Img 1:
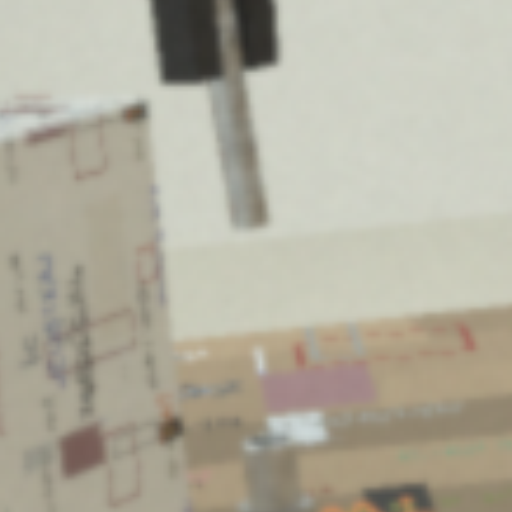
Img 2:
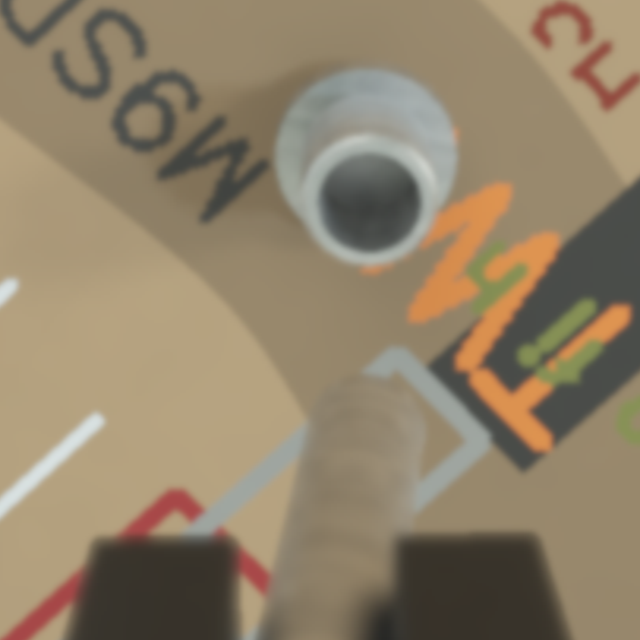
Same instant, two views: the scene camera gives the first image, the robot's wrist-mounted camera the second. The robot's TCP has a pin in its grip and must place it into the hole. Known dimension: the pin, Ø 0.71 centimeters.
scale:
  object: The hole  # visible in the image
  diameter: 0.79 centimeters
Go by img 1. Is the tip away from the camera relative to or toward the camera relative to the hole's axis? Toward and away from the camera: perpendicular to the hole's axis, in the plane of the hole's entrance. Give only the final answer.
toward
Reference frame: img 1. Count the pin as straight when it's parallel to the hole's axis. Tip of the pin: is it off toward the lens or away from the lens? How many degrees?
Away from the lens, 3°
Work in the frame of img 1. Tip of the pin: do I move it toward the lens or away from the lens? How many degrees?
Toward the lens, 3°
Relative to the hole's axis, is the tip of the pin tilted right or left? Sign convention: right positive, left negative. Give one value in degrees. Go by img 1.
4
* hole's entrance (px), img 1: (269, 439)
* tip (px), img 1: (251, 225)
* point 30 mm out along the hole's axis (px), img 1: (253, 281)
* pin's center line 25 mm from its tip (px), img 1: (228, 92)
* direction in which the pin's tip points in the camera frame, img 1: [0.16, 0.96, 0.22]
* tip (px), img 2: (366, 429)
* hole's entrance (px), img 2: (369, 203)
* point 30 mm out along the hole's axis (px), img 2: (380, 338)
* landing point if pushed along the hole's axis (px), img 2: (354, 228)
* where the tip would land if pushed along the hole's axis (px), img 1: (273, 442)
